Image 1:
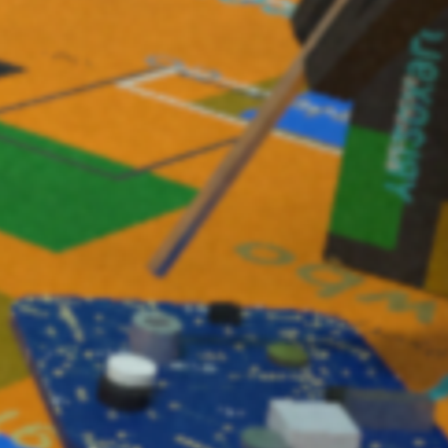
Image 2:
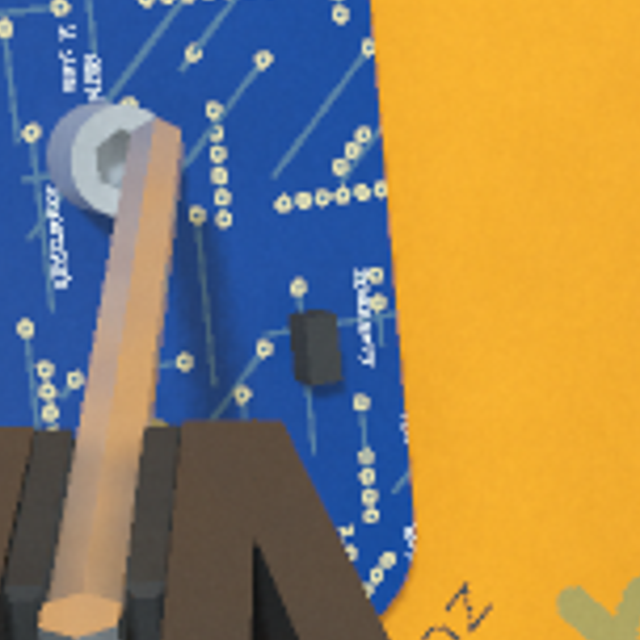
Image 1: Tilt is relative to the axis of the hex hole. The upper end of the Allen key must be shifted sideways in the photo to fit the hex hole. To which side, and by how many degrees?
Left, 20°
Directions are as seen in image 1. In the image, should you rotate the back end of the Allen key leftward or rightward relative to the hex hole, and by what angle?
Leftward, 20°
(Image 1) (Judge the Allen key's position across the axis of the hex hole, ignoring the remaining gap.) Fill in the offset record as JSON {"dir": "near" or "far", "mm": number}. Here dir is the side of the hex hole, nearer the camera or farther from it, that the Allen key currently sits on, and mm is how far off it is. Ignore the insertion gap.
{"dir": "near", "mm": 0.9}
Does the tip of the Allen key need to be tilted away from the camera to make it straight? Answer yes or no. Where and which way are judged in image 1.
no
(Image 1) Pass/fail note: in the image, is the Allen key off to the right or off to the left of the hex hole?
Off to the left
